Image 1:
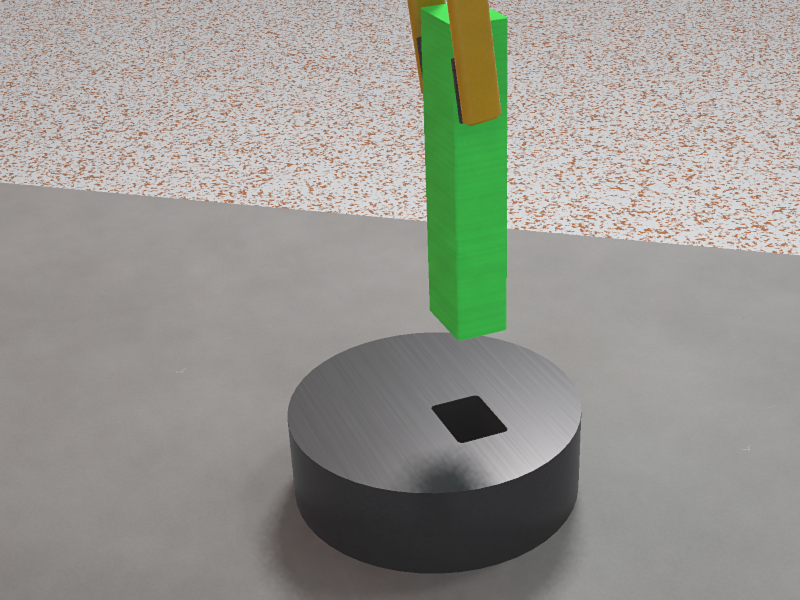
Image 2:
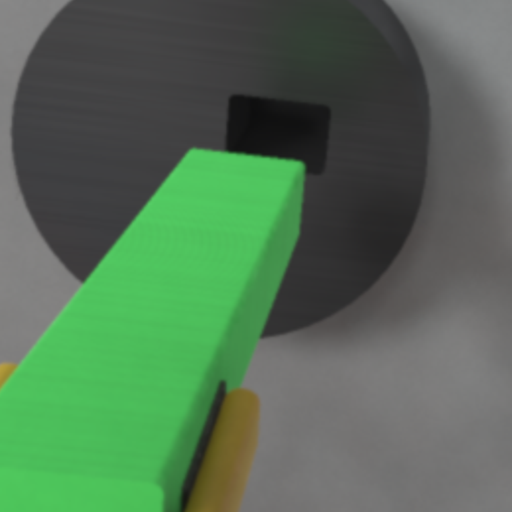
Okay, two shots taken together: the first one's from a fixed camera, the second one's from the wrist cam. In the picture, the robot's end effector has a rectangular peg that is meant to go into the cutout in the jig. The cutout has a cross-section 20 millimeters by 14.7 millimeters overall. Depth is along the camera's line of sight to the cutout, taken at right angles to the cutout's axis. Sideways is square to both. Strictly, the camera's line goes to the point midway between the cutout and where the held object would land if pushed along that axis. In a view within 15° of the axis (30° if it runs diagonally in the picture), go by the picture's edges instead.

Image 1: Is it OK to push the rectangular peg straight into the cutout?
Yes. It's lined up and straight, so slide it straight in.

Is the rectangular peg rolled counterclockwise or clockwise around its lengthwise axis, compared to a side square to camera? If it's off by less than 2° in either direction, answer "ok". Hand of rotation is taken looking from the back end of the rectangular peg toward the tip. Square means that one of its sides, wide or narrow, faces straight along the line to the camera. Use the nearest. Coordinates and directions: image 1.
Counterclockwise
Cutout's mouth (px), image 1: x=468, y=418
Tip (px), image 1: x=467, y=319
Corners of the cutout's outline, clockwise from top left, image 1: x=429, y=406, x=477, y=394, x=509, y=430, x=459, y=444
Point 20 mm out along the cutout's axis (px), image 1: x=467, y=355
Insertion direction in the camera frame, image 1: [0.04, 0.88, 0.46]
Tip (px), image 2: x=244, y=194
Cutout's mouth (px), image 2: x=277, y=135
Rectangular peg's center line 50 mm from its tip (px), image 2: x=153, y=356
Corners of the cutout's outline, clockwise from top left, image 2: x=228, y=93, x=331, y=105, x=324, y=176, x=223, y=164
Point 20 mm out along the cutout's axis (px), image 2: x=257, y=171
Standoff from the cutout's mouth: 31 mm
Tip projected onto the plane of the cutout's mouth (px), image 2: x=277, y=135
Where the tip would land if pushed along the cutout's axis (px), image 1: x=468, y=418
